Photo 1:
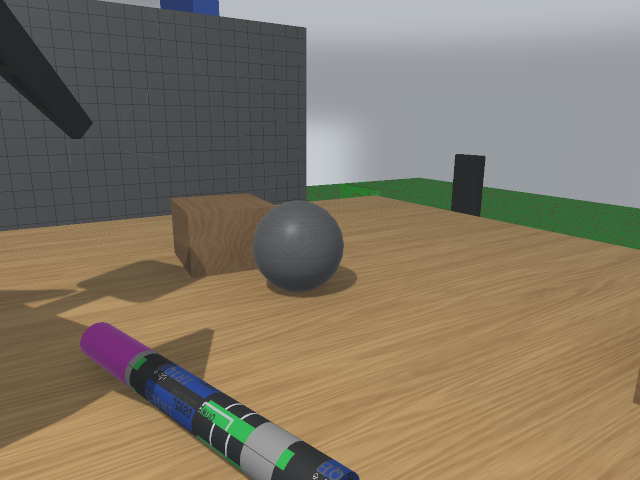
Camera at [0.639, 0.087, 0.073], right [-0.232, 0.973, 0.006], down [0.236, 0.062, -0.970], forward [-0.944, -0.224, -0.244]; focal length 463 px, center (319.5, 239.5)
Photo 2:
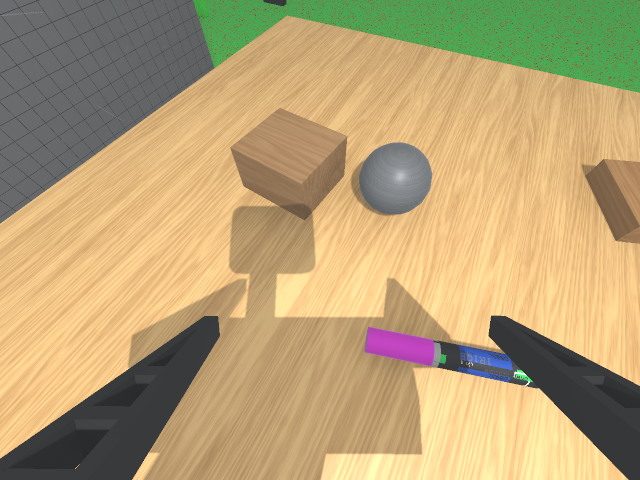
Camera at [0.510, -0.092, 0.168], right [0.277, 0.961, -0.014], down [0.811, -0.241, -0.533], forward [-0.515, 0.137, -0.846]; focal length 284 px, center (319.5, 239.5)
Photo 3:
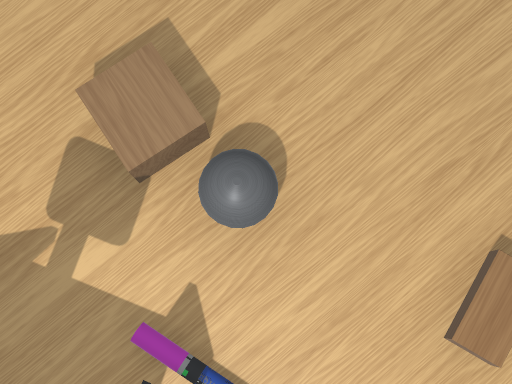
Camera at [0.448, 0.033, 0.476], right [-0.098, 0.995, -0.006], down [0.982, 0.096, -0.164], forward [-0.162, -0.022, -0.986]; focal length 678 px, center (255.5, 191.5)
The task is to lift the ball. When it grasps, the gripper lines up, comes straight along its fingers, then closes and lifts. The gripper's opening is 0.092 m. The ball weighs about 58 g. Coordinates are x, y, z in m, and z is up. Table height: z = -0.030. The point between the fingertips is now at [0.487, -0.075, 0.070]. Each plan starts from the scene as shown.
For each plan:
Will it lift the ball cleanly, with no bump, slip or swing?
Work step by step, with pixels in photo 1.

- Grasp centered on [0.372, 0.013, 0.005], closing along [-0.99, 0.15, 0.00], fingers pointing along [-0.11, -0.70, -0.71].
Open fingertips: [267, 257] and [329, 223]
Their height above the table: 0.035 m
Way in: clear.
The fingers overlap it by 0.021 m from their tips.
Width at the pads: 0.053 m
Once gripped, the pads press on it about 15° from head-on.
Weight: about 58 g
Center of mass: [298, 246]
The pads can hold that.
Answer: Yes.

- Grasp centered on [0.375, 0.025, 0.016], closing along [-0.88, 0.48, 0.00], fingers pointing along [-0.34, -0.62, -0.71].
Open fingertips: [261, 234] and [365, 211]
Their height above the table: 0.046 m
Way in: clear.
The fingers overlap it by 0.004 m from their tips.
They meet a corner or a slope.
That's too steep for friction to hold.
Answer: No.

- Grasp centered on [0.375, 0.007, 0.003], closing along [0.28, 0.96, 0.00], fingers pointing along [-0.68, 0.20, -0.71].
Open fingertips: [233, 233] and [360, 252]
Their height above the table: 0.033 m
Way in: clear.
The fingers overlap it by 0.020 m from their tips.
Width at the pads: 0.053 m
Once gripped, the pads press on it about 20° from head-on.
Weight: about 58 g
Center of mass: [298, 246]
The pads can hold that.
Answer: Yes.

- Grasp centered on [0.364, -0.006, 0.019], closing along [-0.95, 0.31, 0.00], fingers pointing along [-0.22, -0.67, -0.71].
Open fingertips: [227, 224] and [316, 201]
Their height above the table: 0.049 m
Way in: clear.
The fingers overlap it by 0.015 m from their tips.
They meet a corner or a slope.
That's too steep for friction to hold.
Answer: No.

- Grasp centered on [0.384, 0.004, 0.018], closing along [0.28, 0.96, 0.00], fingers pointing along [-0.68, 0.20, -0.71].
Open fingertips: [222, 211] and [352, 228]
Their height above the table: 0.048 m
Way in: clear.
The fingers overlap it by 0.002 m from their tips.
They meet a corner or a slope.
That's too steep for friction to hold.
Answer: No.

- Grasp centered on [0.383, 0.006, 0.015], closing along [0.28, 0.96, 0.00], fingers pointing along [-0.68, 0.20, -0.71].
Open fingertips: [226, 216] and [356, 234]
Their height above the table: 0.045 m
Way in: clear.
The fingers overlap it by 0.006 m from their tips.
They meet a corner or a slope.
That's too steep for friction to hold.
Answer: No.

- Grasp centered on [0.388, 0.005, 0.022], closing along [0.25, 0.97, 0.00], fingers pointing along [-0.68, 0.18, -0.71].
Open fingertips: [218, 208] and [353, 223]
Their height above the table: 0.052 m
Way in: clear.
Between the pads: nothing. They close 0.003 m short of it.
Answer: No.
